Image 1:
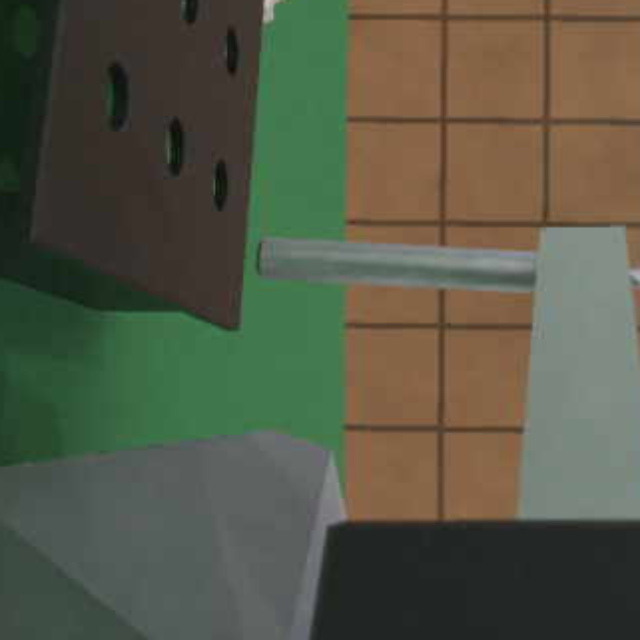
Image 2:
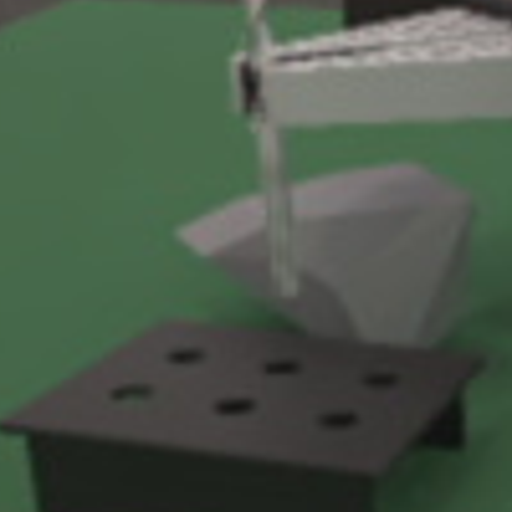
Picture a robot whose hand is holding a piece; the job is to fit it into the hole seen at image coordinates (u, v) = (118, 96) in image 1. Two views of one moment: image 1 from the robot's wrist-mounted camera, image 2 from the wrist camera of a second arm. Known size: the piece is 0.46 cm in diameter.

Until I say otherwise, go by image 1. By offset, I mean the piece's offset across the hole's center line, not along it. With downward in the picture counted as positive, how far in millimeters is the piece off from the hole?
+16.3 mm
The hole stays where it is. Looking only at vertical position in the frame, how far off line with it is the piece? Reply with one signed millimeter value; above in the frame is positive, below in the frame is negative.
-16.3 mm
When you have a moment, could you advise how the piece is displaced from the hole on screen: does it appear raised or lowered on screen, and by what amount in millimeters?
Lowered, 16.3 mm
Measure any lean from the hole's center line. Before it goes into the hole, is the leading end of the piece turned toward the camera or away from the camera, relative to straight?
toward
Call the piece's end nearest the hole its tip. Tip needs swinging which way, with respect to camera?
Away from the camera.
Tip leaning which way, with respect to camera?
Toward the camera.
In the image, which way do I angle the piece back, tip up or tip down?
Tip down
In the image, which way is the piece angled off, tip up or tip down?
Tip up
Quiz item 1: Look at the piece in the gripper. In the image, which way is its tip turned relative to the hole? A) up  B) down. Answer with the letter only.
A
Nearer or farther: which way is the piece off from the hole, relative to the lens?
Farther
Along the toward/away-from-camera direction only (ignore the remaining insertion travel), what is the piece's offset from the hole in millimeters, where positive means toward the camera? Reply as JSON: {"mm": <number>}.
{"mm": -17.9}
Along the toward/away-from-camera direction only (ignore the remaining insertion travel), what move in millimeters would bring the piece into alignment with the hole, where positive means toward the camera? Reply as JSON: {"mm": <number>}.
{"mm": 17.9}
